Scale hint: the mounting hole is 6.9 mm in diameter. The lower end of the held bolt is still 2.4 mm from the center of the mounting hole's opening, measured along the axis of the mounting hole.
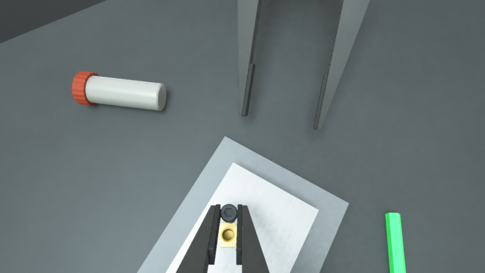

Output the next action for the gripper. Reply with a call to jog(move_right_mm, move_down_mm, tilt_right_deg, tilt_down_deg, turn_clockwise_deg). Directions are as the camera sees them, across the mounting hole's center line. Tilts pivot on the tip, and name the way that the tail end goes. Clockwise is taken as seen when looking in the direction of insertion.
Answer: jog(-1.9, 9.3, 0, 0, 0)
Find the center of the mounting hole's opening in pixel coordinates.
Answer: (227, 234)
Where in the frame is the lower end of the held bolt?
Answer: (230, 218)
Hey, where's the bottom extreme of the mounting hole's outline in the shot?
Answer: (227, 240)
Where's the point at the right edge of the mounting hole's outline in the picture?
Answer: (233, 234)
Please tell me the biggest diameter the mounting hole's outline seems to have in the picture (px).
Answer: 12 px
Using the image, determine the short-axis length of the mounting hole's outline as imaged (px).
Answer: 11 px
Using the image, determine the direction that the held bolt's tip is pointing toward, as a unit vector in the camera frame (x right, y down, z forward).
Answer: [0.00, 0.37, 0.93]
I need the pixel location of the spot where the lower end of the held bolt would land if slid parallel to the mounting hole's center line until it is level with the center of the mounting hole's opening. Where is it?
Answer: (231, 218)
